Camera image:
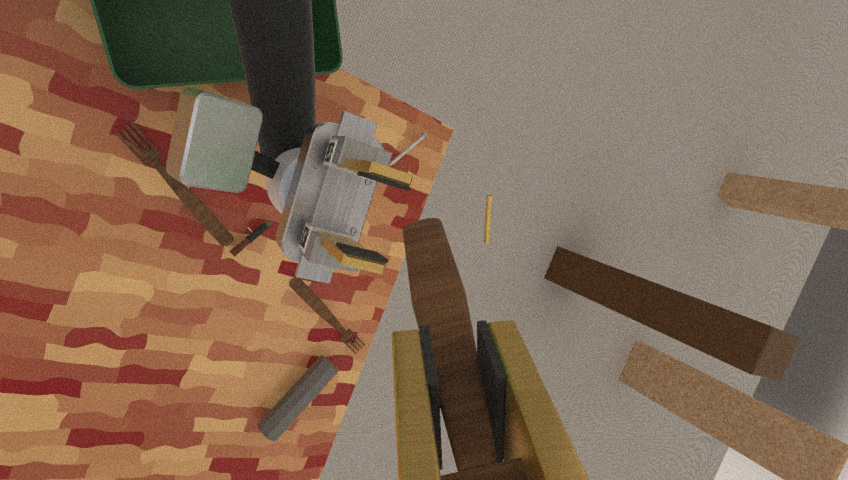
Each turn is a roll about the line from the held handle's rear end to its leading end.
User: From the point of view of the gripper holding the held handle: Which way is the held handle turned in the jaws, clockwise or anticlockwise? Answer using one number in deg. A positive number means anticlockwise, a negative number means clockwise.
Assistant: 9
